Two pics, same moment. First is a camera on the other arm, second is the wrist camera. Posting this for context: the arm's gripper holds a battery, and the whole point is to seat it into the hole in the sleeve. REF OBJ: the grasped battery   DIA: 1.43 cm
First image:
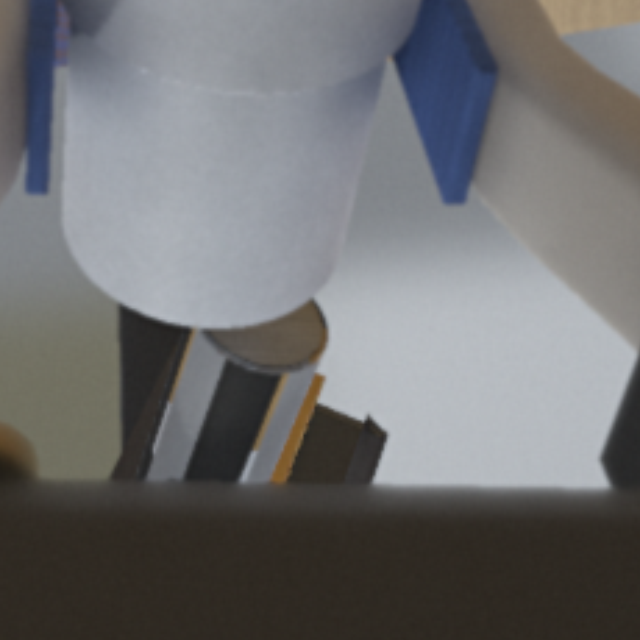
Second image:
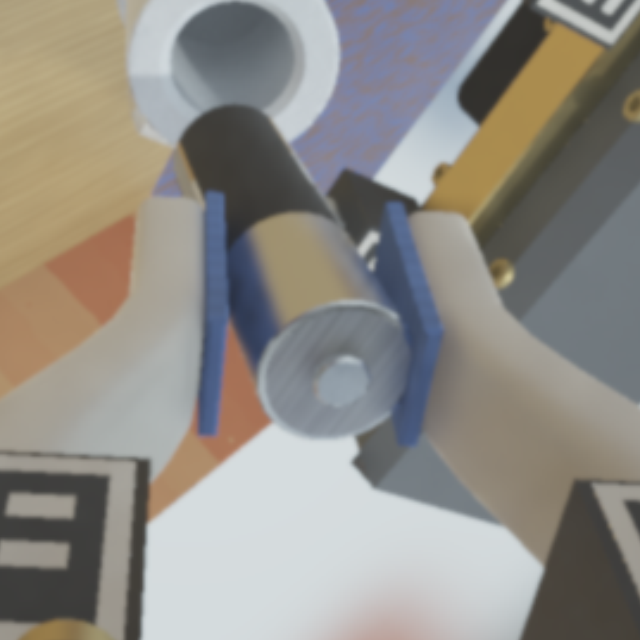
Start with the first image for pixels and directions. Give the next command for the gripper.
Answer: Tilt the battery's rear end 7° to the right and 4° away from the viewer, pivoting on its leading end. Move the battery 7 mm to the left and 1 mm away from the viewer. Then slide it straight in.
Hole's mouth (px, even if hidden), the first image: [202, 219]
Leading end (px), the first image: [261, 315]
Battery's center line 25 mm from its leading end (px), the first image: [205, 465]
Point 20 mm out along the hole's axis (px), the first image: [184, 348]
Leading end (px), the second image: [229, 158]
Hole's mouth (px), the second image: [233, 66]
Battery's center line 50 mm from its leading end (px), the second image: [338, 375]
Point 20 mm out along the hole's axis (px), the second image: [247, 136]
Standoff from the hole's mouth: 11 mm
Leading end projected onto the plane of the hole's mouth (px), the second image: [222, 118]
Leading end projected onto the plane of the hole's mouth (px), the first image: [275, 239]
